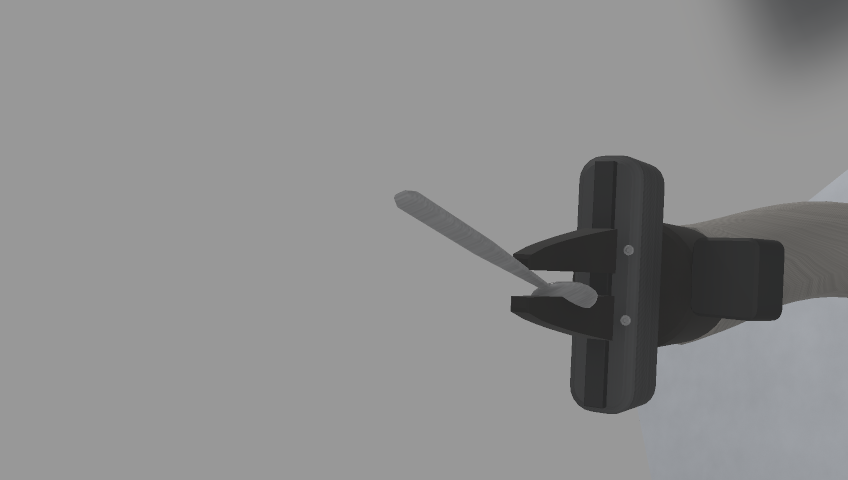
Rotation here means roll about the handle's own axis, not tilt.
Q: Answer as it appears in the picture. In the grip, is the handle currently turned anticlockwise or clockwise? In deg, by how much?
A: Anticlockwise, 22.8 deg

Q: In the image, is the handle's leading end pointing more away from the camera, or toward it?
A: Toward

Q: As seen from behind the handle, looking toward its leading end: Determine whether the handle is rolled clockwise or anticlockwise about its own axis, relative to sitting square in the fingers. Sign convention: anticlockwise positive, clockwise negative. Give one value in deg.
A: -22.8

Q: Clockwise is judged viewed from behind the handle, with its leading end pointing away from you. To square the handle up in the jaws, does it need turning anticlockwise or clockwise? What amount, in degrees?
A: Anticlockwise, 22.8 deg
